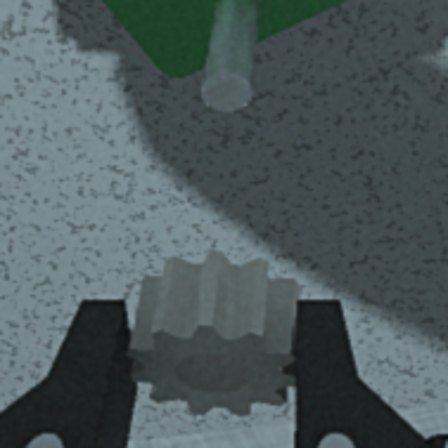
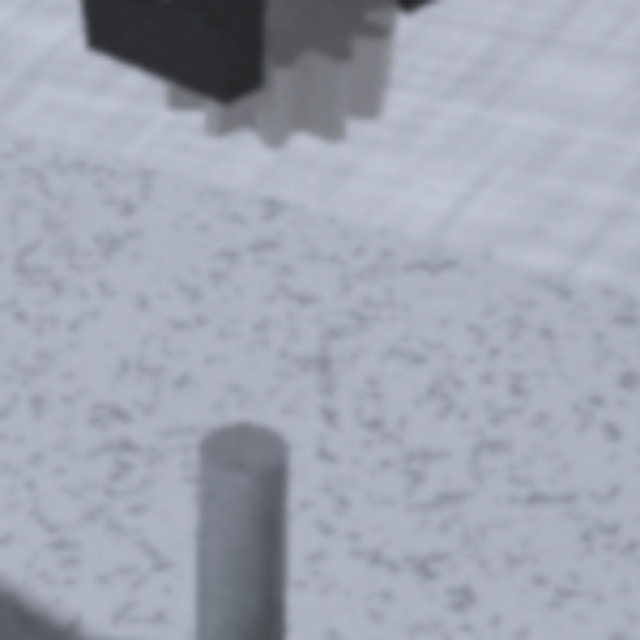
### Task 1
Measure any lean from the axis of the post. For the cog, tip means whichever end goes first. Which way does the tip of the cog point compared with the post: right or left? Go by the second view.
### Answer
Left

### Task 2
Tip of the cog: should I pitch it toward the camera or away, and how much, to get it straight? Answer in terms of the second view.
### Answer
Toward, 6°

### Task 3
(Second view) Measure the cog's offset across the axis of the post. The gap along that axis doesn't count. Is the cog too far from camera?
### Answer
Yes

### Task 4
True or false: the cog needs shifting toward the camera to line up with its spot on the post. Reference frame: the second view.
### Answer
True

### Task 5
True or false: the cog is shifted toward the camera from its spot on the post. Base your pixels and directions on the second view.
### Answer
False

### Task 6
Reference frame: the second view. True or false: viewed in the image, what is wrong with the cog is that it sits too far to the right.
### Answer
True
